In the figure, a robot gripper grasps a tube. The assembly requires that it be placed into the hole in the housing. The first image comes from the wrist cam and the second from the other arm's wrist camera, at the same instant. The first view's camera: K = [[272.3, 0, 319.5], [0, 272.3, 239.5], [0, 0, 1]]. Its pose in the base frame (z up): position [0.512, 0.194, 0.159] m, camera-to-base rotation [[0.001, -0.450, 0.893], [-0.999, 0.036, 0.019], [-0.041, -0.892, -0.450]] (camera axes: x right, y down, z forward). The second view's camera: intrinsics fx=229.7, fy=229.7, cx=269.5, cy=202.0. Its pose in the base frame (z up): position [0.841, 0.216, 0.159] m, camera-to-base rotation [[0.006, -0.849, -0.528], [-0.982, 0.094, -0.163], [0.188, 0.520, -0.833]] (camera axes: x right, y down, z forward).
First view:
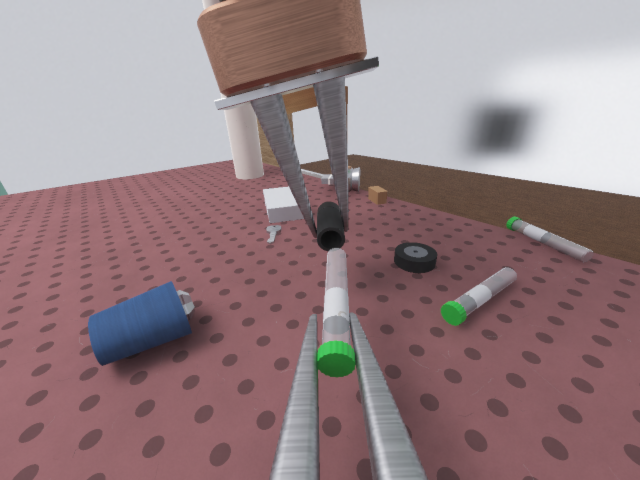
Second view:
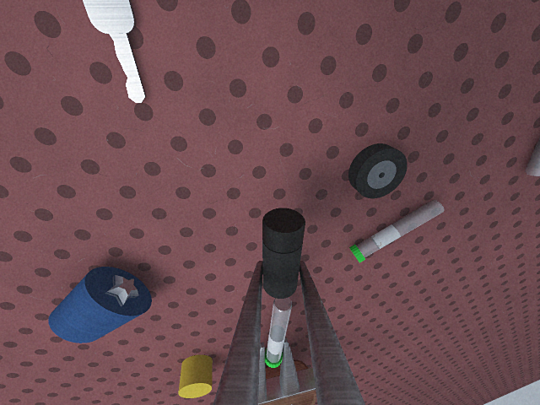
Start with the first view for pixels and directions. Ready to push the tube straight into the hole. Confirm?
No. Tilt the tube's tail end 3° to the right, pivoting on its leading end. Shift the tube 3.3 mm to the left. Then guide it straight in.
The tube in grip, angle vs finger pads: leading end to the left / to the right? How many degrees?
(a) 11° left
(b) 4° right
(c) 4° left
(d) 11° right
b
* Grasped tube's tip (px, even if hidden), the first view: (336, 255)
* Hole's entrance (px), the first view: (331, 239)
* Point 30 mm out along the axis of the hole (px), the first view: (332, 260)
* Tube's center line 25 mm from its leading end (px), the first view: (336, 275)
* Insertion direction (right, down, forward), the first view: [0.00, -0.49, 0.87]
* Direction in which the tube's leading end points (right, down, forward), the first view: [0.06, -0.50, 0.87]
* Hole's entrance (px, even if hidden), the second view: (279, 283)
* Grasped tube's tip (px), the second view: (282, 302)
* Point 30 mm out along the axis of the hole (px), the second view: (278, 308)
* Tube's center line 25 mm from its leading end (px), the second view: (279, 320)
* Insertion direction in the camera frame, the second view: [0.02, -0.82, -0.57]
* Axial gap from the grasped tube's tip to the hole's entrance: 23.6 mm
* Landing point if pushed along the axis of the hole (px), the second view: (284, 282)
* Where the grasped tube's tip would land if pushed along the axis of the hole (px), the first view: (335, 239)
